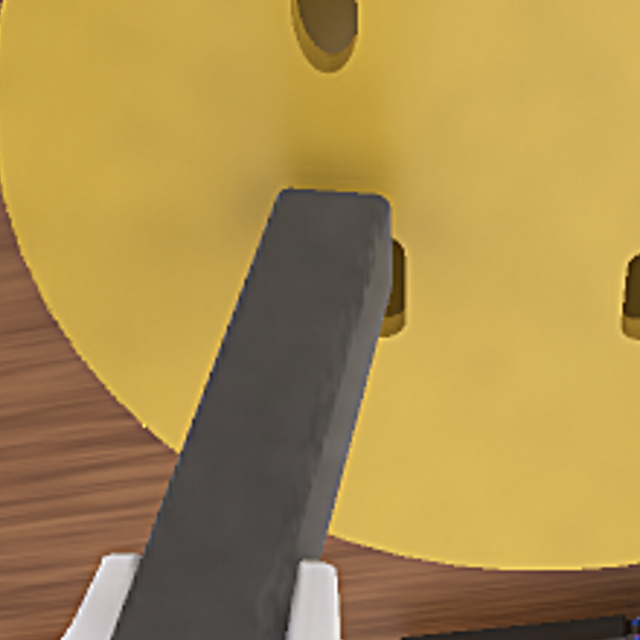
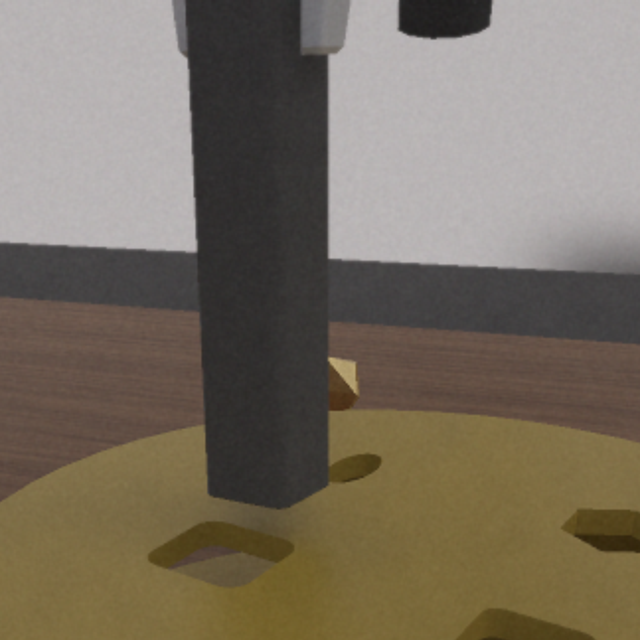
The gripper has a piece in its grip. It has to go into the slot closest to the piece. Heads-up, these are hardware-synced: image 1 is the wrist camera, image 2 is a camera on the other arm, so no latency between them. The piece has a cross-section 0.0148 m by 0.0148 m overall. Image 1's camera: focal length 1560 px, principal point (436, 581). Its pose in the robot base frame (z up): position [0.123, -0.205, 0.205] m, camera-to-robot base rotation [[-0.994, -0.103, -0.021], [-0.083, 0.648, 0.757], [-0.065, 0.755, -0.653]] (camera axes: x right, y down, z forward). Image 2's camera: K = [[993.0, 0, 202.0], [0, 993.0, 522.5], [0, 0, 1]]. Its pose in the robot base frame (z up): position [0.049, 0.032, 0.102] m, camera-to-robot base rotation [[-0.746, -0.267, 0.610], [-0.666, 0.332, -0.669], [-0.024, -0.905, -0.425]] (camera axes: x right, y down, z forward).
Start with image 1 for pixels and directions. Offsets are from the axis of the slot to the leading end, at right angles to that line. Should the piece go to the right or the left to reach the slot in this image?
The right
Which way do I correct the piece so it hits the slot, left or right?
right
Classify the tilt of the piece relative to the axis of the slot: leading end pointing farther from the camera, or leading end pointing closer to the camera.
Farther
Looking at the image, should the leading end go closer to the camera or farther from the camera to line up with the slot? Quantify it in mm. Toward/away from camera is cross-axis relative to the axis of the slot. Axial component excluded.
Farther, 12 mm
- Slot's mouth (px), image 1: (341, 285)
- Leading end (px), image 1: (335, 240)
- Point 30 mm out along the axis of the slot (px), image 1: (316, 437)
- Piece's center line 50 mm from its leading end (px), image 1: (252, 503)
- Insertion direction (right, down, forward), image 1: [0.06, -0.75, 0.65]
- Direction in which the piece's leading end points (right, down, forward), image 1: [0.13, -0.71, 0.69]
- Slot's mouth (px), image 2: (221, 552)
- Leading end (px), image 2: (268, 489)
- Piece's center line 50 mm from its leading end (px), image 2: (260, 145)
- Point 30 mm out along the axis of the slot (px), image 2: (218, 356)
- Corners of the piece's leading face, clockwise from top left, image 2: (202, 495), (255, 470), (334, 483), (283, 511)
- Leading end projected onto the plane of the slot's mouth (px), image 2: (268, 524)
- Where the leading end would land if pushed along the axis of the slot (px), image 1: (340, 212)
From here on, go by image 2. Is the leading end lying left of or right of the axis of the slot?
Right
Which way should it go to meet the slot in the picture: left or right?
Left
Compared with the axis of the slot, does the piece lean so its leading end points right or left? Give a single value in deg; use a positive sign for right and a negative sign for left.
1.4
